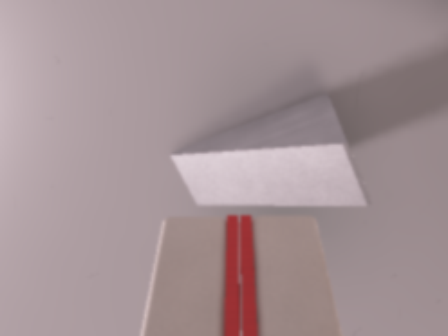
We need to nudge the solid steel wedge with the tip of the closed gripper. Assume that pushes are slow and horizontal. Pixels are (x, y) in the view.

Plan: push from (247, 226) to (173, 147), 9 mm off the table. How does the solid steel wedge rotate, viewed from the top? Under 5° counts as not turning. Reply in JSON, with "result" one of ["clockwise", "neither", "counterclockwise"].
{"result": "clockwise"}
